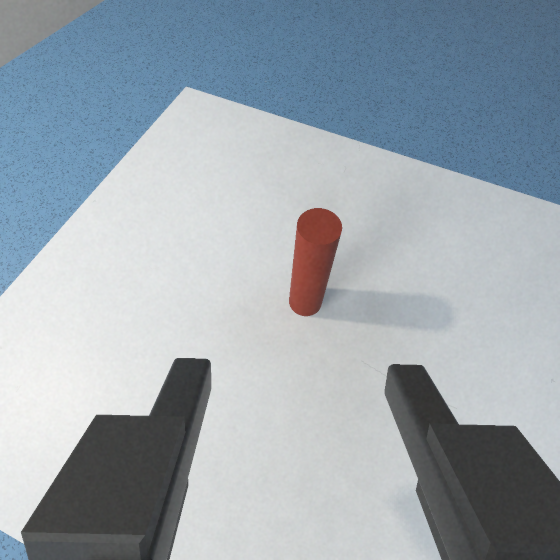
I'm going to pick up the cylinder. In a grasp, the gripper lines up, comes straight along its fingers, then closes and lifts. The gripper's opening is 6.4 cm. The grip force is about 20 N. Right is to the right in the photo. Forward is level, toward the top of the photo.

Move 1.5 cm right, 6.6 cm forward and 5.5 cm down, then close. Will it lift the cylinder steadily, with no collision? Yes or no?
No
